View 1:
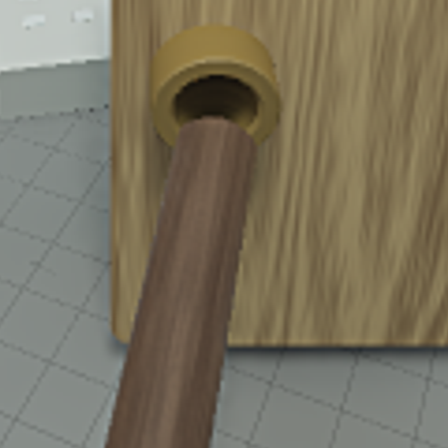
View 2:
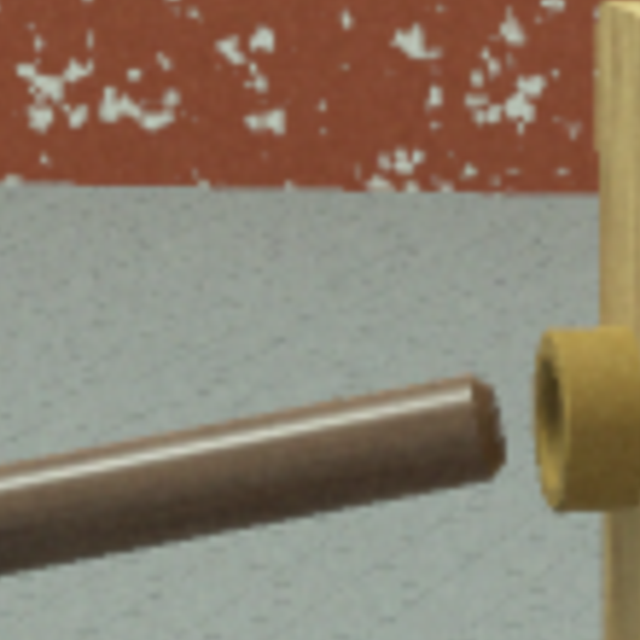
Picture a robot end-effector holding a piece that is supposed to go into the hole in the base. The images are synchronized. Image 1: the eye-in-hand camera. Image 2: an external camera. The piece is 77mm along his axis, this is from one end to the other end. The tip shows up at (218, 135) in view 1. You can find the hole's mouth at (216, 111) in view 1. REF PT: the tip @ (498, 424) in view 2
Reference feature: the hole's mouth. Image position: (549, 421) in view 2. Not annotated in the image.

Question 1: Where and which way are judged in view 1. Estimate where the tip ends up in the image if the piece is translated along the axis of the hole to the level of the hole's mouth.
(215, 111)
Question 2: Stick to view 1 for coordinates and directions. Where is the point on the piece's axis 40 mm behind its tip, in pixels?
(163, 417)
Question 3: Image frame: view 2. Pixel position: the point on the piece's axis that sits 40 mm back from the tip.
(104, 500)
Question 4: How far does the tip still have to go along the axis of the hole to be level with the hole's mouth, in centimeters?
0.51 cm
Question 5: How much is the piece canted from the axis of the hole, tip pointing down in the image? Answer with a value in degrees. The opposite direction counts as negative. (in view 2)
-8
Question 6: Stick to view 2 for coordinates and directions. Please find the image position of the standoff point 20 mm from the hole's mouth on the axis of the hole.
(351, 431)
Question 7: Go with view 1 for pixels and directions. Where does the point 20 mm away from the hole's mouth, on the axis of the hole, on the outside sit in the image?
(229, 214)
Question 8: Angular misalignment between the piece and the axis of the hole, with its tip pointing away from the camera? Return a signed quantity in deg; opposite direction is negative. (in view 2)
-15
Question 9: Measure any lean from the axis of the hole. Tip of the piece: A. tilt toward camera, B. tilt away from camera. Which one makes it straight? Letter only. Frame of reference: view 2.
B
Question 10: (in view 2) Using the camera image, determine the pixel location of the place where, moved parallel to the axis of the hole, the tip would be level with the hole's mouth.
(548, 421)
